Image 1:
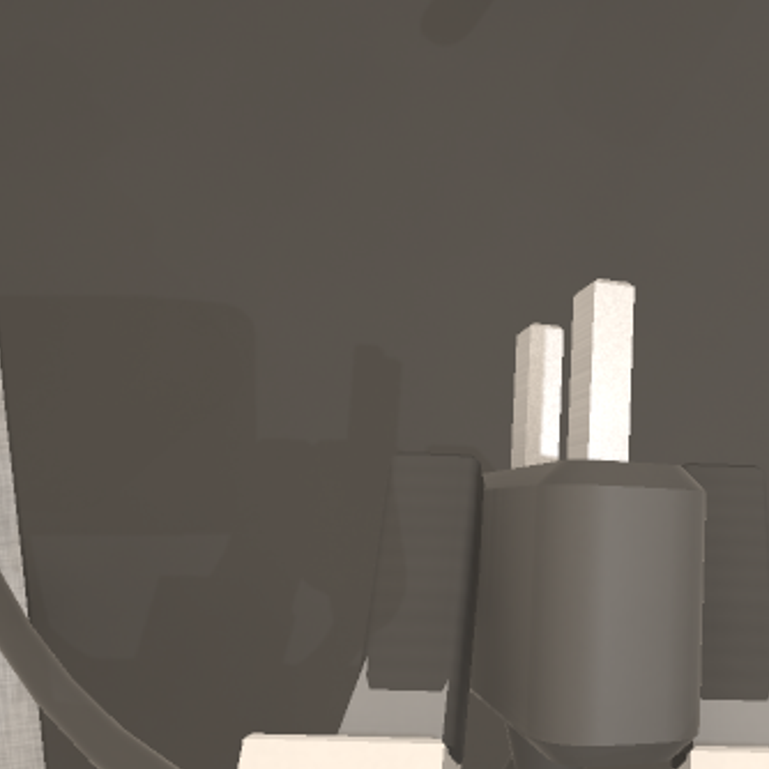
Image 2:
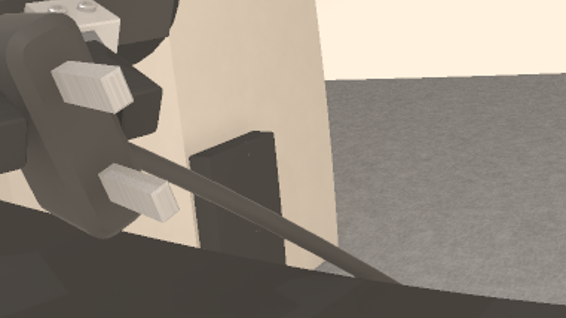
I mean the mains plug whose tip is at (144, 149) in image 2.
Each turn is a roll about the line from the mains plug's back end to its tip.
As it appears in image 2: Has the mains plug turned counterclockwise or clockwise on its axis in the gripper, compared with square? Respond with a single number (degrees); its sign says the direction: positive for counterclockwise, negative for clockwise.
19
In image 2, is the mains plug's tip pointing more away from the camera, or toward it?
Toward
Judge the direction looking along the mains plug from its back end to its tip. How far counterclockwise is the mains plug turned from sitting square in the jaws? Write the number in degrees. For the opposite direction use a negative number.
-19
